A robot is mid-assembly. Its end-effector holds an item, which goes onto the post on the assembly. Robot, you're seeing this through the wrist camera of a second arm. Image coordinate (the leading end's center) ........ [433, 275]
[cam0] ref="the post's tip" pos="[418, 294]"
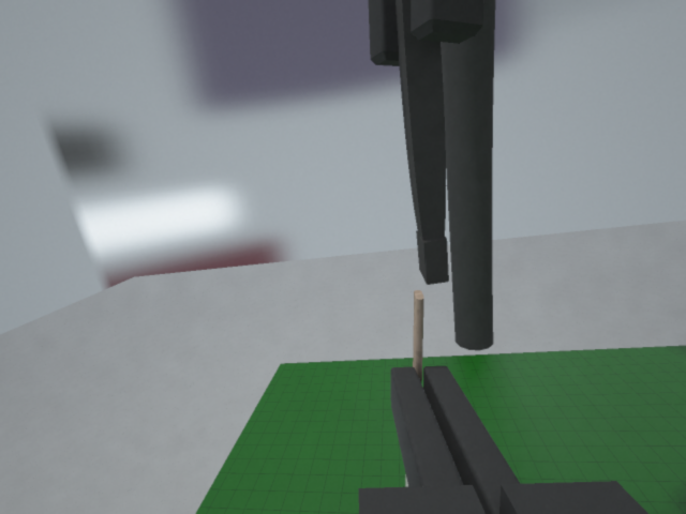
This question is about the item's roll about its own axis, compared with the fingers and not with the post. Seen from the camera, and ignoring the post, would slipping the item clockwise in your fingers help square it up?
No
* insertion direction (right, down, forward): [0.05, 0.95, 0.30]
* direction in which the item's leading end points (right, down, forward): [0.17, 0.90, 0.40]
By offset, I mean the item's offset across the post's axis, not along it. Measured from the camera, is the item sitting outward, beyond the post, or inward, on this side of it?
Outward
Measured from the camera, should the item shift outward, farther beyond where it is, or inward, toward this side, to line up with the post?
Inward
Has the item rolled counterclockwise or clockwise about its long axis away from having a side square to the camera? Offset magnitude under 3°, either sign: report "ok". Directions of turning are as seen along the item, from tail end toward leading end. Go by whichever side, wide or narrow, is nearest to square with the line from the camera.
counterclockwise
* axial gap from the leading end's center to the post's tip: 0.002 m
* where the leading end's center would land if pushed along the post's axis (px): [433, 282]
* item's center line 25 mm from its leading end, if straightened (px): [436, 194]
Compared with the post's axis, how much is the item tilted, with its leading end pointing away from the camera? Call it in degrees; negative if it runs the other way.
7
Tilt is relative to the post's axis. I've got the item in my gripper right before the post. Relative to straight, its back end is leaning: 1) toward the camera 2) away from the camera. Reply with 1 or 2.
1
